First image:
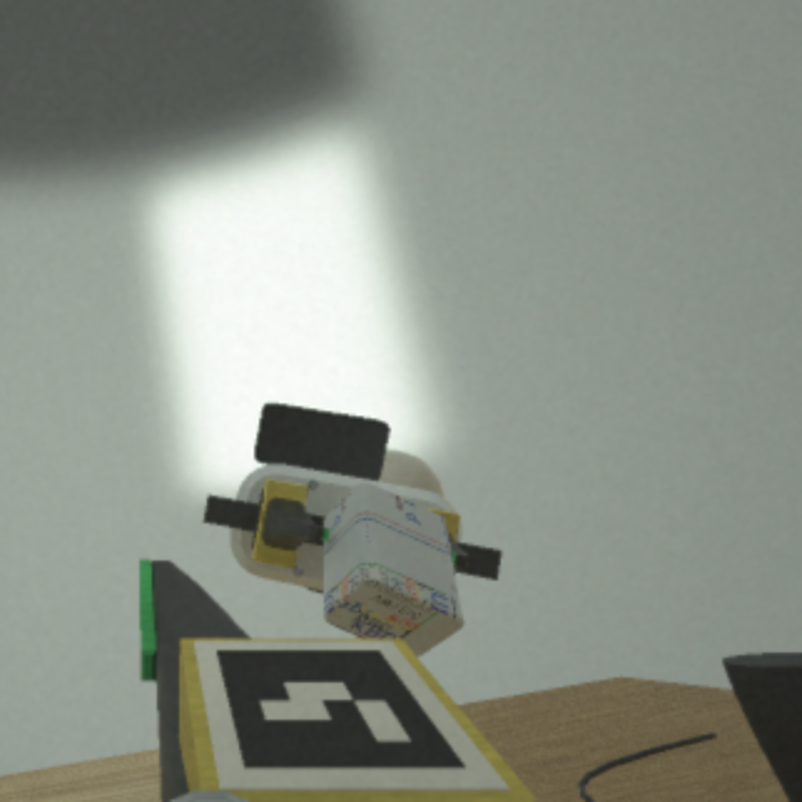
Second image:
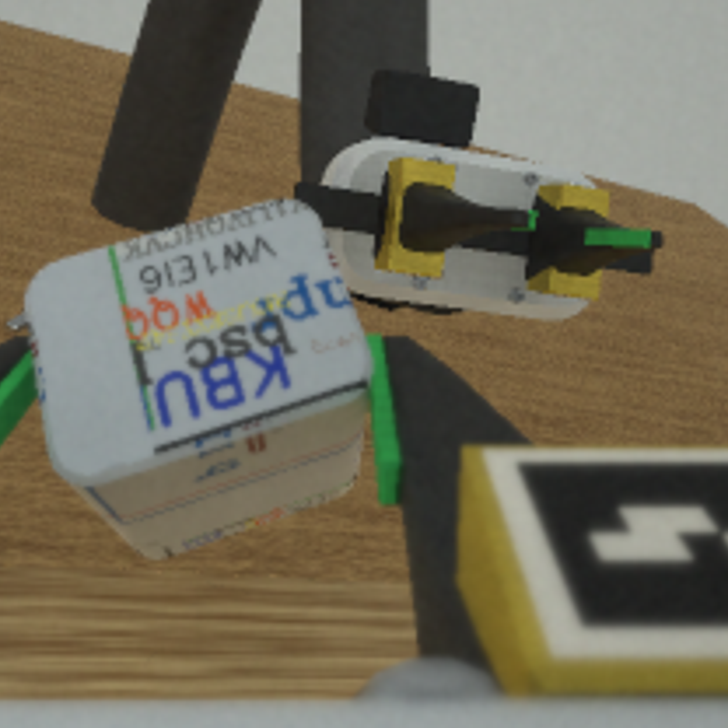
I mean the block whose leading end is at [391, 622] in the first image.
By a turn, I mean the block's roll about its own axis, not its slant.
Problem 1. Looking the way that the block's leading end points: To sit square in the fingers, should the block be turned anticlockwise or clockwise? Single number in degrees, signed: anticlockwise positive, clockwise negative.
-18.7
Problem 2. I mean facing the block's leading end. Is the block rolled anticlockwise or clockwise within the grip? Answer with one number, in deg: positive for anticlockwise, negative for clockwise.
-18.7
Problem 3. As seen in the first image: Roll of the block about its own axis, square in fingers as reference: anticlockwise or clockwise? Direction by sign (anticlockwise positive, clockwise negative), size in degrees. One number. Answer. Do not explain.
-18.7
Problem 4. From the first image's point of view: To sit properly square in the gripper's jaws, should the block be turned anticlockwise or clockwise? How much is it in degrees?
Anticlockwise, 18.7°
